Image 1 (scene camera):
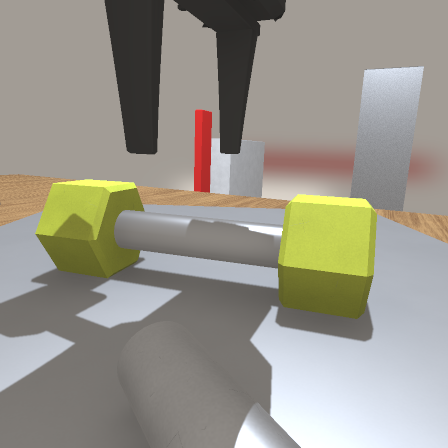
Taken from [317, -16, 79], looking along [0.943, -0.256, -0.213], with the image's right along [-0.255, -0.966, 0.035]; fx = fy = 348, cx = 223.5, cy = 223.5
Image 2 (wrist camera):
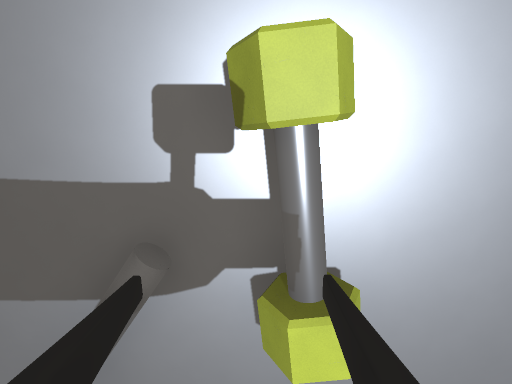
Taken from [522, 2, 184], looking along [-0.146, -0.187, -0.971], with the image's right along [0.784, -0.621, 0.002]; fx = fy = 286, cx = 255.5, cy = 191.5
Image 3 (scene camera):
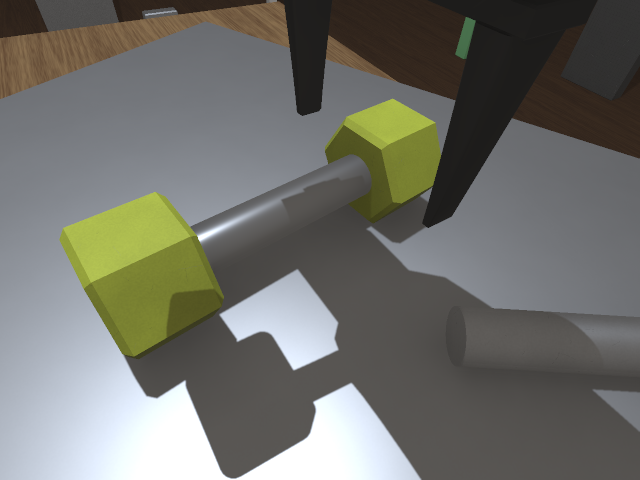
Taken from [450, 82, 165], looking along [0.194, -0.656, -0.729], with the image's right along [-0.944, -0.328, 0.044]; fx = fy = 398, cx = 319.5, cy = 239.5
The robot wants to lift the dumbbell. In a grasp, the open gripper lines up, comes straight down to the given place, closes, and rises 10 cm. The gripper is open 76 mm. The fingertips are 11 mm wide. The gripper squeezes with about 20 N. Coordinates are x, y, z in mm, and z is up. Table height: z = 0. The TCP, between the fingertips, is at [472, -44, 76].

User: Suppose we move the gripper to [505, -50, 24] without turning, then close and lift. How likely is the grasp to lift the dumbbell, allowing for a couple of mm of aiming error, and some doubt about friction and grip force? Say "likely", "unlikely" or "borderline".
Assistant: likely
